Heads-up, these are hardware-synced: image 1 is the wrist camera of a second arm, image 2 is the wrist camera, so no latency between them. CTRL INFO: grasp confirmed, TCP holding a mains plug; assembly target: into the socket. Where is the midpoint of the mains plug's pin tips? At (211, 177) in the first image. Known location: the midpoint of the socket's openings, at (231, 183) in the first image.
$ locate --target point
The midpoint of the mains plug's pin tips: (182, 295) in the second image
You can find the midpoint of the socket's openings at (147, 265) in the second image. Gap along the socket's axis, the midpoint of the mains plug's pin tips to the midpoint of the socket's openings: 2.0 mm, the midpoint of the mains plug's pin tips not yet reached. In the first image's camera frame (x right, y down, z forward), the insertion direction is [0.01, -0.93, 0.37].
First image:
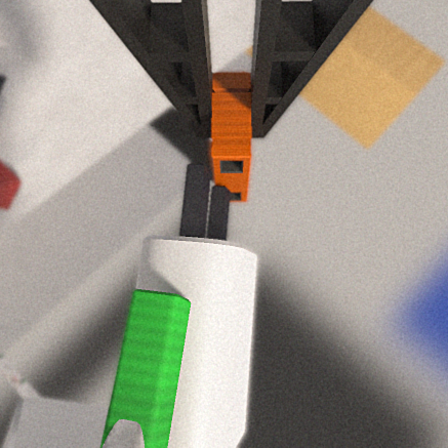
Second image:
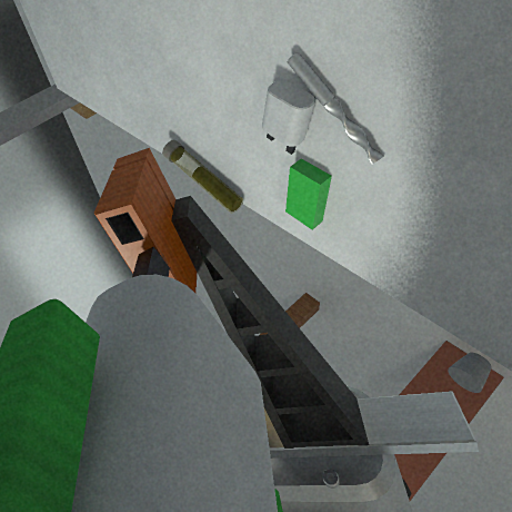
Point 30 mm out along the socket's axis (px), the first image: (231, 302)
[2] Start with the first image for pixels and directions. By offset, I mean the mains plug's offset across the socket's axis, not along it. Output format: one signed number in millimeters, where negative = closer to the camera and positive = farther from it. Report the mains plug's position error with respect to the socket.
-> -9
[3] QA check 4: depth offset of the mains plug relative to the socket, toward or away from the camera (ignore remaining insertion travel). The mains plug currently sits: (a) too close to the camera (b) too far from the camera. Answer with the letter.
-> a
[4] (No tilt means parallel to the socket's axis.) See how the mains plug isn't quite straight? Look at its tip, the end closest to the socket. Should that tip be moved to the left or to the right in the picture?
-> Left
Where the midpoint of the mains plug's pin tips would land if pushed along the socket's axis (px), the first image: (211, 170)
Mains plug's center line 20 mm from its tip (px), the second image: (175, 368)
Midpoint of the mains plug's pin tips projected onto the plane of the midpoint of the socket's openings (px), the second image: (182, 288)
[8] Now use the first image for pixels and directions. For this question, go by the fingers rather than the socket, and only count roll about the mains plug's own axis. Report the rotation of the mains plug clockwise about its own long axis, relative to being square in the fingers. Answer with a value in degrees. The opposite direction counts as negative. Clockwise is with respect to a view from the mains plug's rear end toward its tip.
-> 0
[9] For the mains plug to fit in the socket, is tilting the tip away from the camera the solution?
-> Yes
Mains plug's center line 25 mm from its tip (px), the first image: (201, 284)
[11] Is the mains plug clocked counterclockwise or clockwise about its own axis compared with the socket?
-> Counterclockwise
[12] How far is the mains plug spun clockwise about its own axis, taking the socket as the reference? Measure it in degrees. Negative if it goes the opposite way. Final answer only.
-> -11
